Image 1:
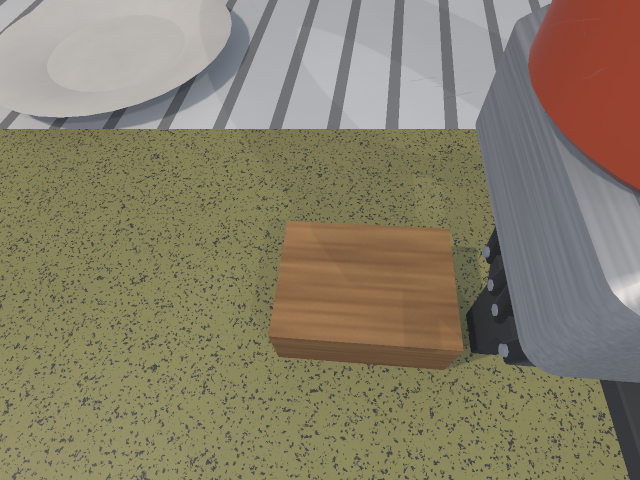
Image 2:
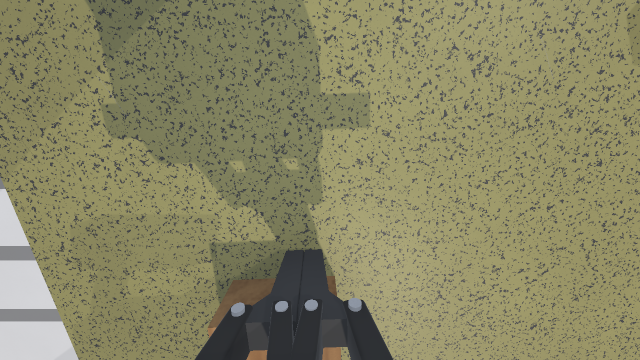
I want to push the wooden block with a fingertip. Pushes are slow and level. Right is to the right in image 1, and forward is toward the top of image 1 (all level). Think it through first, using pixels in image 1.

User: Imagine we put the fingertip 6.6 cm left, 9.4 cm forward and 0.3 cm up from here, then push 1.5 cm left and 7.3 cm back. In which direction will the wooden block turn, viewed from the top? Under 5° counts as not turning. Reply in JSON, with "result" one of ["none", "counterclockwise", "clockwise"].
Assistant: Center of mass: (363, 293)
Path: (336, 181) to (310, 291)
Looking along the push, its line passes 2.6 cm right of the center of mass.
Pushing on the right turns it counterclockwise.
Answer: {"result": "counterclockwise"}
